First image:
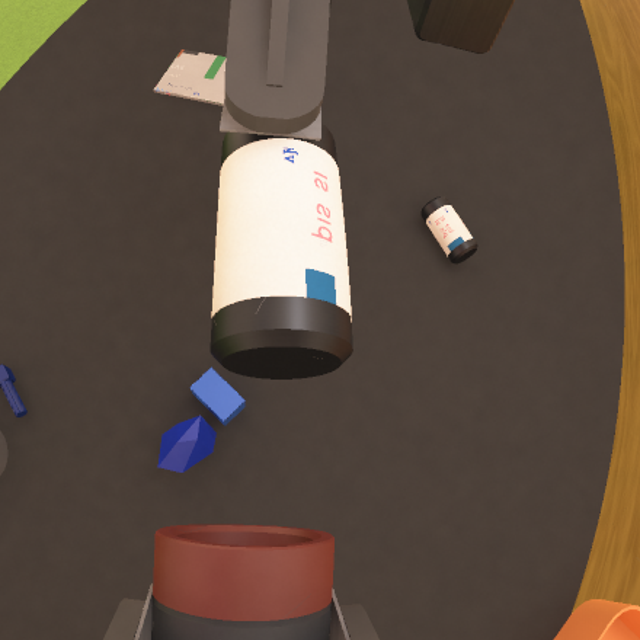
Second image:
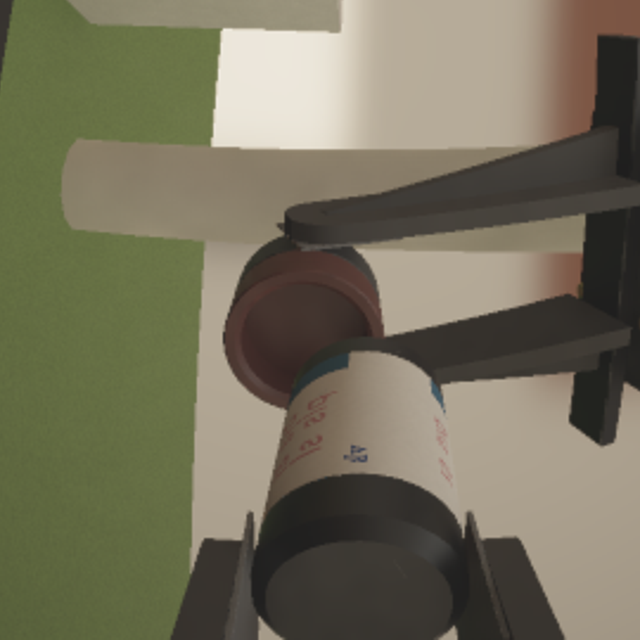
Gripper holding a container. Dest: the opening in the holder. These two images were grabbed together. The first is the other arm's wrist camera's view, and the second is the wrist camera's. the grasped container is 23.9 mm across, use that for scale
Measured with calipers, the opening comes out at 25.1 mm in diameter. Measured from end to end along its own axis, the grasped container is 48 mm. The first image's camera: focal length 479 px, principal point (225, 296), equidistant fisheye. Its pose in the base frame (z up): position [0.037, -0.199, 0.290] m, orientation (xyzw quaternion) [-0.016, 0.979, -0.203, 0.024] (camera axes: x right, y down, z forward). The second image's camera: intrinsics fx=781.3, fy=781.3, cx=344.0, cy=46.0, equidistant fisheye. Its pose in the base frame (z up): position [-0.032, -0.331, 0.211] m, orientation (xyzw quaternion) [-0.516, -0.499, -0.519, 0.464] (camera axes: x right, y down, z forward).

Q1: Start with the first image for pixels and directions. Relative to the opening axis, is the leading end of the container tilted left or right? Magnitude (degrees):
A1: 0 degrees
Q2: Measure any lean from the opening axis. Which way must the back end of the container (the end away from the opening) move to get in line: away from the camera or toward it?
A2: Toward it
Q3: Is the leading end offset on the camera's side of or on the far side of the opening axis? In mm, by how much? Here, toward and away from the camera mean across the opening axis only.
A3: Camera's side, 11 mm
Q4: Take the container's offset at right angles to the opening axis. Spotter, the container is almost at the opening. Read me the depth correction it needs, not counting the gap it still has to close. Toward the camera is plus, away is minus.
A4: -11 mm
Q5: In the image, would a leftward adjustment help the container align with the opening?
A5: Yes
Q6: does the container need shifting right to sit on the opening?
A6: no
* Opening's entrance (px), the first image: (245, 534)
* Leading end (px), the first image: (281, 365)
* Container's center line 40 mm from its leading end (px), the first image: (279, 172)
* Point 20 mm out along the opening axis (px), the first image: (248, 426)
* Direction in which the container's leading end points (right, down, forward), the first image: [-0.04, 0.91, -0.41]
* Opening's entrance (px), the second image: (303, 344)
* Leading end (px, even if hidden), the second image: (366, 397)
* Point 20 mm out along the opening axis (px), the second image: (299, 394)
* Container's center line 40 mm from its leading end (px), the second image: (360, 560)
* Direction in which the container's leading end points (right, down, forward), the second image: [0.04, -0.07, 1.00]
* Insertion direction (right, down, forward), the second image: [-0.01, -0.07, 1.00]
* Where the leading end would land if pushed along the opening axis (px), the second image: (361, 323)
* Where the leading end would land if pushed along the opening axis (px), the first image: (277, 543)
